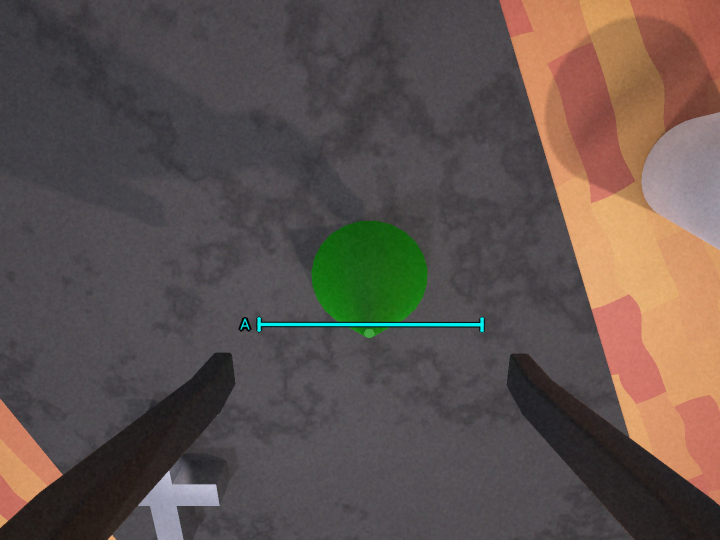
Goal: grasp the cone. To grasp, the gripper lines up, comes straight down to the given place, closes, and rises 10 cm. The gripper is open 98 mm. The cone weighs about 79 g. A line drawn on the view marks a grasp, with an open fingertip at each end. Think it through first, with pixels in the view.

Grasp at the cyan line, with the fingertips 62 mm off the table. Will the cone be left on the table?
Open fingertips: [259, 324] and [482, 324]
Way in: clear.
The fingers overlap it by 8 mm from their tips.
Width at the pads: 10 mm
Once gripped, the pads press on it about 25° from head-on.
Weight: about 79 g
Center of mass: [369, 289], 0 mm horizontally from the middle of where it's gripped
The pads can hold that.
Answer: No.
